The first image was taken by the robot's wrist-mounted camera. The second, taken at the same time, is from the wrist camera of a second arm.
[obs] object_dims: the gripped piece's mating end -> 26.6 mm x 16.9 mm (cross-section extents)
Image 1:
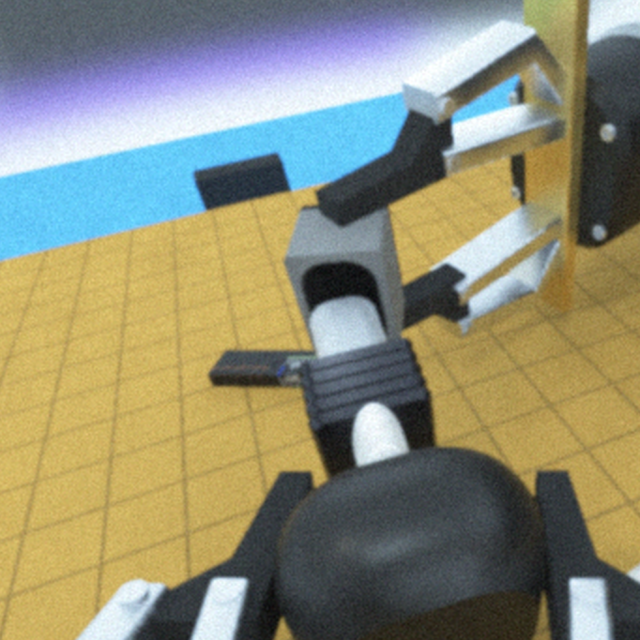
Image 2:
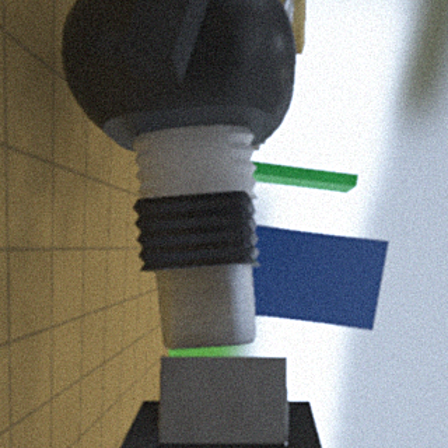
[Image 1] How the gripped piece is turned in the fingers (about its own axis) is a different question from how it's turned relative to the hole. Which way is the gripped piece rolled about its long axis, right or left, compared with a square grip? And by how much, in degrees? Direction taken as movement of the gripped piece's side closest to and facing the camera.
1° left
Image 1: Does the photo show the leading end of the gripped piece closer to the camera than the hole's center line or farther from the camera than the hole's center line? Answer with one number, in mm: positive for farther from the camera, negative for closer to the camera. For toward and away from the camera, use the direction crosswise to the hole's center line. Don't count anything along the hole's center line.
5
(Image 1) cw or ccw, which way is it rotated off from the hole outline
cw
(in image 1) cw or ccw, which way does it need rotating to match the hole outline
ccw
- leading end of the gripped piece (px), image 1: (347, 335)
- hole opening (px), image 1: (346, 308)
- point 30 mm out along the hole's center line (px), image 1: (331, 389)
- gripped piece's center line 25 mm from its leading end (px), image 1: (367, 404)
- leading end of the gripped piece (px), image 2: (211, 344)
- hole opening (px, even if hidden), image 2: (227, 361)
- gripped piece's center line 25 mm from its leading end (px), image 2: (203, 256)
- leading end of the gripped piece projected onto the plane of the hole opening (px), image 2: (210, 361)
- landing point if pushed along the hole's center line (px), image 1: (349, 323)
